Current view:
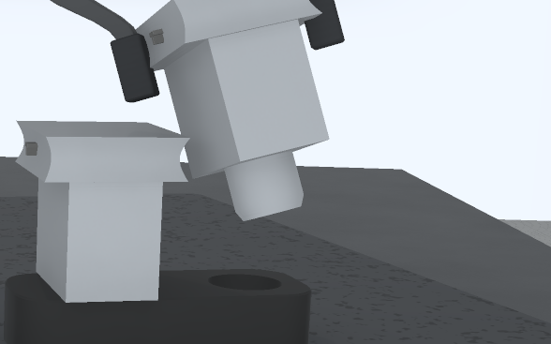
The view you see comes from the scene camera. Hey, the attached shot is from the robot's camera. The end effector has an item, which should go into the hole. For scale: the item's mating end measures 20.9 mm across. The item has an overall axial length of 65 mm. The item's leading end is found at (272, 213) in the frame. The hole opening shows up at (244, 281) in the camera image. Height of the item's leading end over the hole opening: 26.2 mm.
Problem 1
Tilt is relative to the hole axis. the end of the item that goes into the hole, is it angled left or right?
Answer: right
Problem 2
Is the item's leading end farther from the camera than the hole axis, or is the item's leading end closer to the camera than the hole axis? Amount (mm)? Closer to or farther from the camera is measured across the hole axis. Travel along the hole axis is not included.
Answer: Closer, 23.7 mm
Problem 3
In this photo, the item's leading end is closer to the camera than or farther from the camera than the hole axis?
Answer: Closer
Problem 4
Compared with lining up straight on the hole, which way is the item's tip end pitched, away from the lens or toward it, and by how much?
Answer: Toward the lens, 9°
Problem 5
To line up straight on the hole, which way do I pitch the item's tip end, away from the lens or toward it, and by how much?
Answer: Away from the lens, 9°
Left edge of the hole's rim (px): (207, 279)
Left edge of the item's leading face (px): (243, 221)
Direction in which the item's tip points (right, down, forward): [0.25, 0.97, -0.02]
